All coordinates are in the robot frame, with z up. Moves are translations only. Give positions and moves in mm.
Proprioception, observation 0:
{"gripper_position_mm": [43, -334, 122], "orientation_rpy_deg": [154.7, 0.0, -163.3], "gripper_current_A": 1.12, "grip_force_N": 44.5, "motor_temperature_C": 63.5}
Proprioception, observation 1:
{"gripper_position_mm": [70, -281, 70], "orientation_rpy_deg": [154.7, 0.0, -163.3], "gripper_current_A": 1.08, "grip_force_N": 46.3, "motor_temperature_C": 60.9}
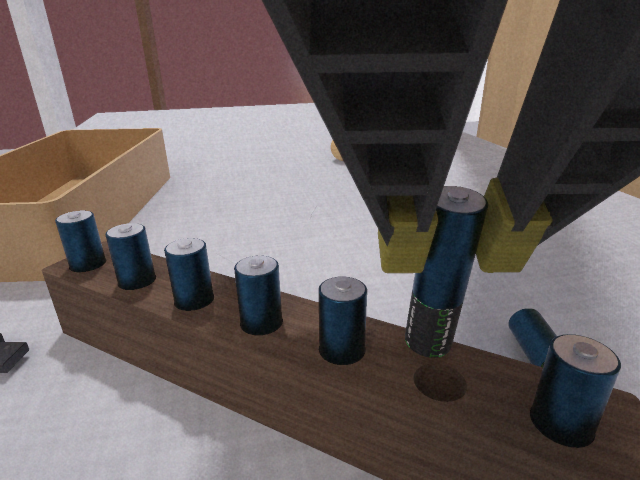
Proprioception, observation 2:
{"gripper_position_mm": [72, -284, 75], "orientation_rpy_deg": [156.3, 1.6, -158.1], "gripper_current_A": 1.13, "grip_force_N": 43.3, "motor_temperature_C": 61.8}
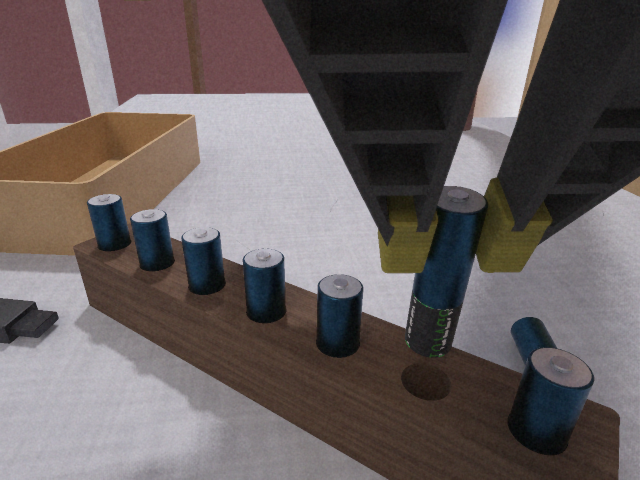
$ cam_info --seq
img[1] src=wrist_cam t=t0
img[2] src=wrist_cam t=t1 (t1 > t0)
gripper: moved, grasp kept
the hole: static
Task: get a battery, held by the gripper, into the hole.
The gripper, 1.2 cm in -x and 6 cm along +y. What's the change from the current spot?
[-12, 60, 0]
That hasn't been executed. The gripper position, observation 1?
[70, -281, 70]
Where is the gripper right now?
[72, -284, 75]
